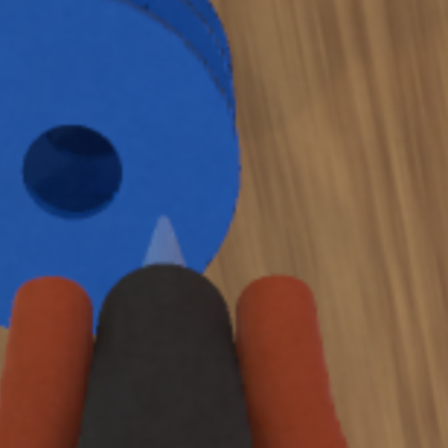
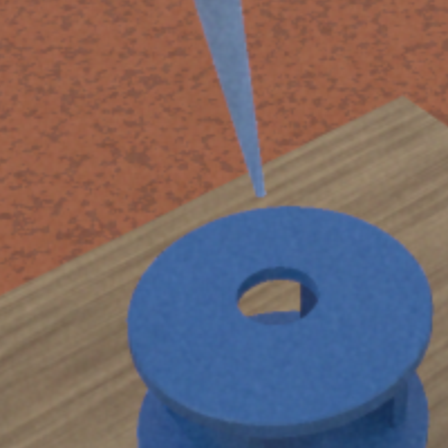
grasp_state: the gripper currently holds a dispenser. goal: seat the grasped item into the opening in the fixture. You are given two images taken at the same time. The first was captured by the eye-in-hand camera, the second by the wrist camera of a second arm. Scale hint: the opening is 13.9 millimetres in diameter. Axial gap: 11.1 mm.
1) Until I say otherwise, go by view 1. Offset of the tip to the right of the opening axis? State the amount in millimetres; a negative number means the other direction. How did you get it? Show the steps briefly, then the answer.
Tip at (163, 221), opening at (72, 172)
Gap along the axis ≈ 11.1 mm
Pushed straight in, it lands at (165, 193)
Its miss has a component of 95.6 px to the right
Scale that way ≈ 7.25 px/mm
Offset = 95.6 / 7.25 = 13.2 mm
So: 13.2
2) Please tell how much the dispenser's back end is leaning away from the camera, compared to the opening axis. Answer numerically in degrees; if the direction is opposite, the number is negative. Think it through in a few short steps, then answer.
If it were straight, the dispenser would be seen about 21° from end-on
It's seen about 13° from end-on
Its back end leans 21 - 13 = 8° nearer to the camera, so its tip points further from the camera
So: -8
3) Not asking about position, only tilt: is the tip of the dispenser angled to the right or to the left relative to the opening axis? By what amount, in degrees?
0°
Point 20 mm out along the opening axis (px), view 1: (58, 224)
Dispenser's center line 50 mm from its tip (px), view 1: (164, 337)
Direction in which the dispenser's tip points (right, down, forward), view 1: [0.00, -0.17, 0.99]
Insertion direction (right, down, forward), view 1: [0.03, -0.31, 0.95]
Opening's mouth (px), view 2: (277, 295)
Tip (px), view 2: (260, 194)
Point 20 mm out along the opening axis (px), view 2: (275, 201)
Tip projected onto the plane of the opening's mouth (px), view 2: (262, 244)
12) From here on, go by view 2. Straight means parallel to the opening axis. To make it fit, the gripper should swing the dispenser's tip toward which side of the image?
Left
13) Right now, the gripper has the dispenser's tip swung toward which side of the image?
Right
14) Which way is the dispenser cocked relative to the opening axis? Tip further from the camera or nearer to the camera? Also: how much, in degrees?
Further, 2°
